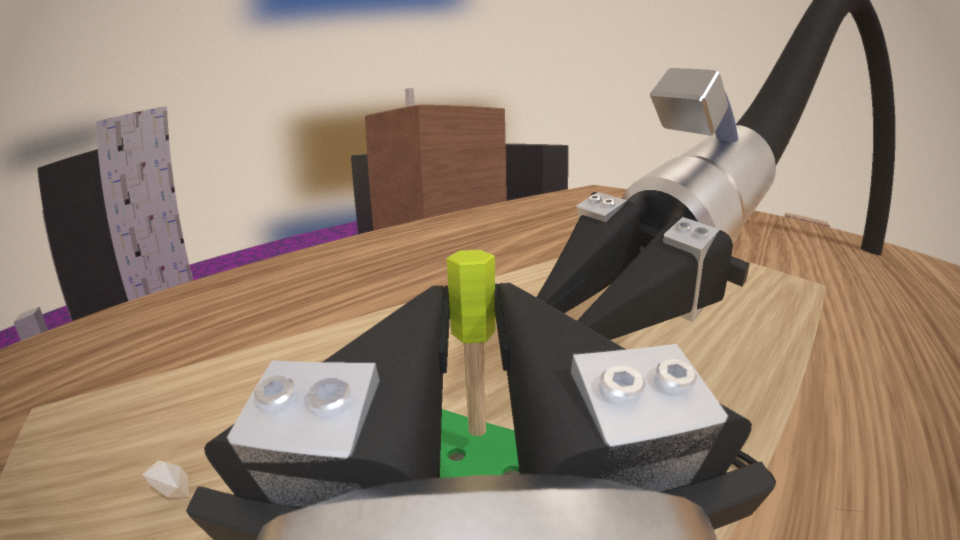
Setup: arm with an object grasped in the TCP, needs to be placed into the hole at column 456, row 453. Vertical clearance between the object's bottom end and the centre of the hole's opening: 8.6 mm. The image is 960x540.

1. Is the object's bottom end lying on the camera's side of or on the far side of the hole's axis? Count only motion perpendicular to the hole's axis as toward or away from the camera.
Far side

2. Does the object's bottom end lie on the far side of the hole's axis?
Yes

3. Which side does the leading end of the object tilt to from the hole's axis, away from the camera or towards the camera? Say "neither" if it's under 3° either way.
neither
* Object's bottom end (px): (477, 430)
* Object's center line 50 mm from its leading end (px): (472, 296)
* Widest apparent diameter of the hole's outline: 18 px
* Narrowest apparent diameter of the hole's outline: 13 px
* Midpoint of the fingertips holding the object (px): (471, 294)
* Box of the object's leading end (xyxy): [468, 424, 486, 436]
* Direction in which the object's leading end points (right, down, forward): [0.03, 0.94, 0.34]
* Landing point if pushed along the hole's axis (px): (478, 446)
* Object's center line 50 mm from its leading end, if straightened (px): (472, 296)
